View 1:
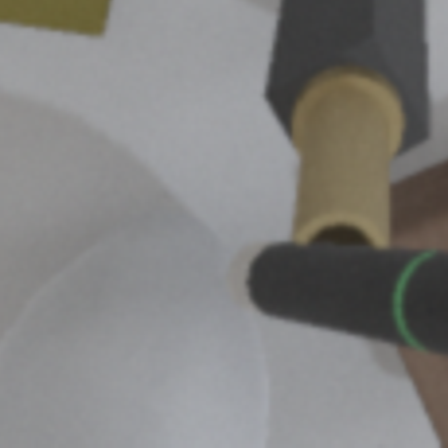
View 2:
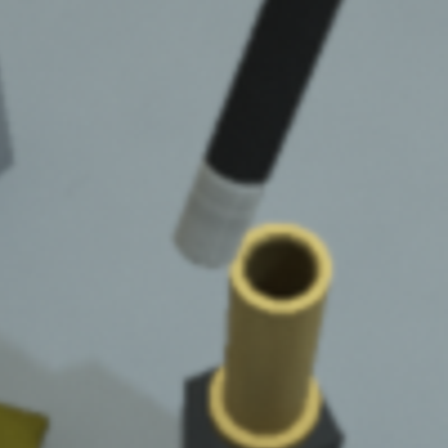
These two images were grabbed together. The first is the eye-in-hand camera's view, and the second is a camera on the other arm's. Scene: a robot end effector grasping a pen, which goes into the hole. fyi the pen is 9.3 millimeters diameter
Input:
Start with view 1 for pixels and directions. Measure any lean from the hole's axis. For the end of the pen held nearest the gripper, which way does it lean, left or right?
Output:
right
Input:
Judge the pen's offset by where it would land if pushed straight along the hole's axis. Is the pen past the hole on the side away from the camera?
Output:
Yes
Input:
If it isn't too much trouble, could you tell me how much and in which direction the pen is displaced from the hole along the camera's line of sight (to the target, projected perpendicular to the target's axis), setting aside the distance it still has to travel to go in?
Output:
1 mm away from the camera
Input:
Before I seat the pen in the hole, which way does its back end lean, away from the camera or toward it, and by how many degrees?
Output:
Toward the camera, by 27 degrees.
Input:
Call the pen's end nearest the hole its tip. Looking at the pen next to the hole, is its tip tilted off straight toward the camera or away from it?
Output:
Its tip is tilted off away from the camera.
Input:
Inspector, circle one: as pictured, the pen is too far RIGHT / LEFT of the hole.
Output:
Left
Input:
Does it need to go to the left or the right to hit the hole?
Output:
right
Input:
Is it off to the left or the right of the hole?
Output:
left
